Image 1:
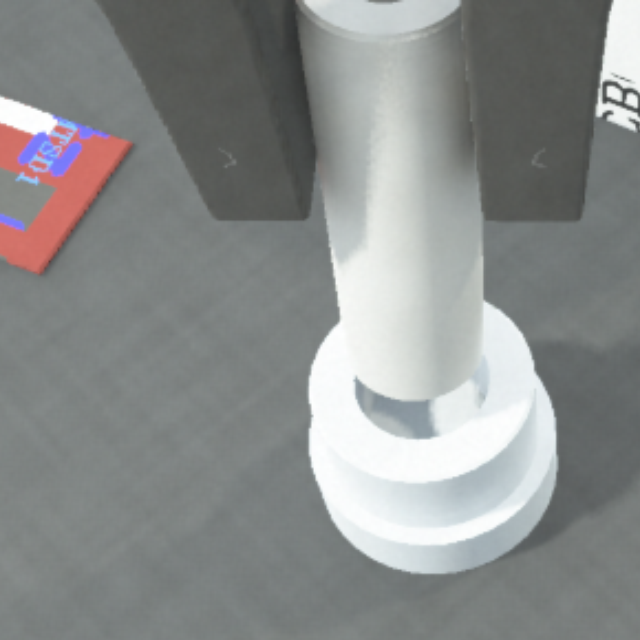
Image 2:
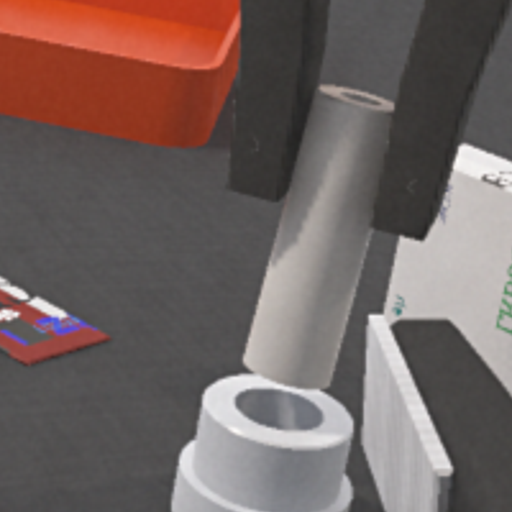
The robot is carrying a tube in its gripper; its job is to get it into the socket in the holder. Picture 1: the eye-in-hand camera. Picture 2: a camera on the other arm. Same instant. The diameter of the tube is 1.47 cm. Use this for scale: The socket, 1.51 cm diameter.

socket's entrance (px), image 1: x=421, y=379
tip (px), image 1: x=415, y=344
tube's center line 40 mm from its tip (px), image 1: x=390, y=43
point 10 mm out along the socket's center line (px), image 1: x=411, y=329
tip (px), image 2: x=286, y=370
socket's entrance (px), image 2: x=278, y=408
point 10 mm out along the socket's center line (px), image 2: x=290, y=352
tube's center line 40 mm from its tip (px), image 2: x=349, y=138
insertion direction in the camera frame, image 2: [-0.17, 0.97, 0.20]
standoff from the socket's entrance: 6.8 mm
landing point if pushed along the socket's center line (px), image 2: x=279, y=408
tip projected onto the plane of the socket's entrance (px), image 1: x=421, y=378
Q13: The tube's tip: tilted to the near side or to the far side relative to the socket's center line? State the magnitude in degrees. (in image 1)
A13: near side, 4 degrees
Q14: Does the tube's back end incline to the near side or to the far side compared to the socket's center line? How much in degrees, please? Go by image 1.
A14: far side, 4 degrees
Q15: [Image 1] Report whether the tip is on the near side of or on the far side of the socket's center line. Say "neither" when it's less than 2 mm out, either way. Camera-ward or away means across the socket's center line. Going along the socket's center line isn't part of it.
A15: neither
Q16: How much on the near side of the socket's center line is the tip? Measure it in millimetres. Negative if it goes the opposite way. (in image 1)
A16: -0.2
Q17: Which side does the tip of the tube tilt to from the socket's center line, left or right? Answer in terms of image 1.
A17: left
